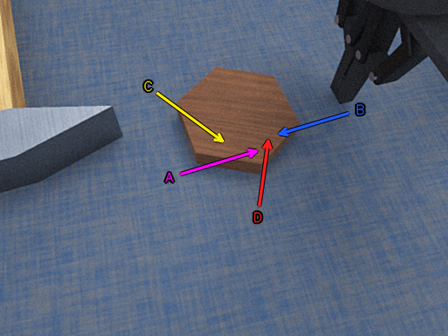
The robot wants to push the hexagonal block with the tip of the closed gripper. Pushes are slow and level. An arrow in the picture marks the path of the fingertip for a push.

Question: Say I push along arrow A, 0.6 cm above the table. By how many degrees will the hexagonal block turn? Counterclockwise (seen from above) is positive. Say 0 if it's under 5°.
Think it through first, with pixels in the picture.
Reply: The push goes from (181, 173) to (256, 151).
In the picture, it goes mostly right.
The center of mass is at (236, 118).
The push's line passes below the center of mass.
Pushing right, below the center of mass, turns it counterclockwise.
Answer: 34
